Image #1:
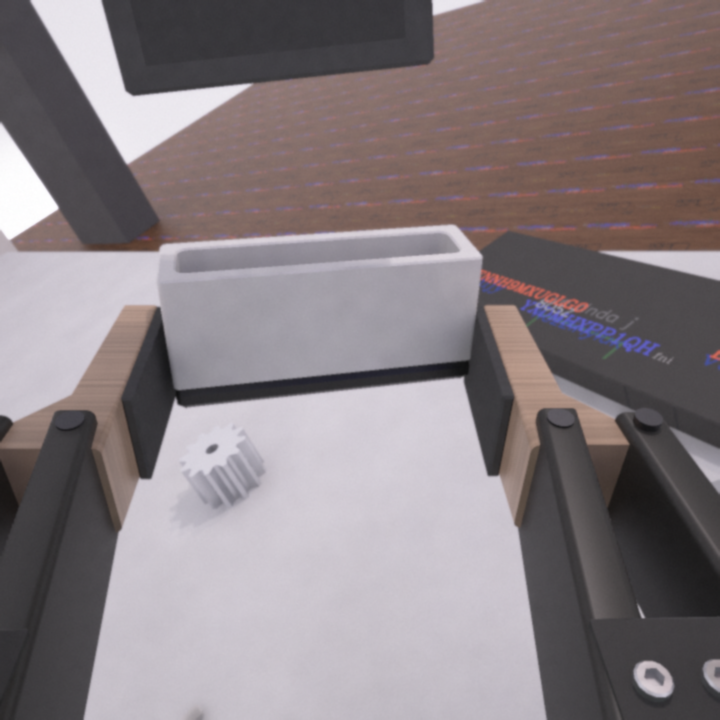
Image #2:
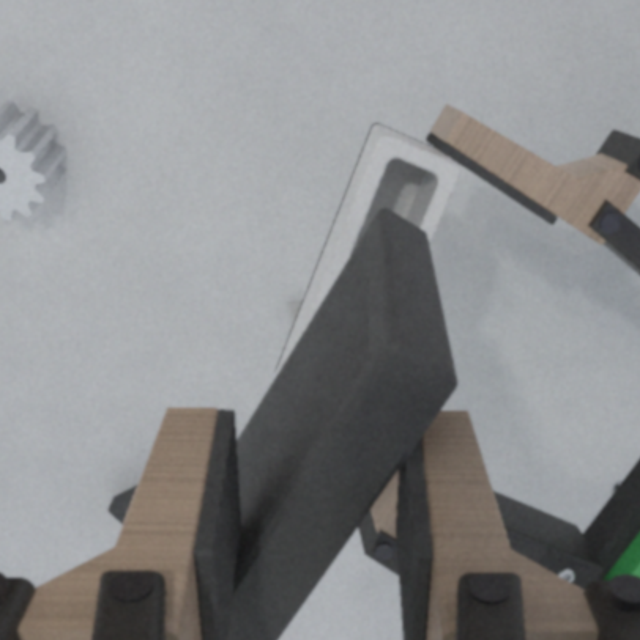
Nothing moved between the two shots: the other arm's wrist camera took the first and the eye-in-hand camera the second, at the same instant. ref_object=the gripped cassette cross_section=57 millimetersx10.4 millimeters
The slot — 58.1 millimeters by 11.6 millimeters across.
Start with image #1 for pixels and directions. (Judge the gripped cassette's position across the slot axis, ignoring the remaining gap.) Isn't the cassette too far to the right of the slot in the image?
No

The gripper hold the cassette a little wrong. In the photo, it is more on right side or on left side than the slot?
Left side

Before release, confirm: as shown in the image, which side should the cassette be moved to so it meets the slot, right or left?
Right

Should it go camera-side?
Yes.

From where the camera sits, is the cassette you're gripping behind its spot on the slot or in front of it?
Behind

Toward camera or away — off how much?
7 mm away from the camera.

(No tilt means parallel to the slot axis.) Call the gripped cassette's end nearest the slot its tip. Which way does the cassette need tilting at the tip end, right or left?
Left
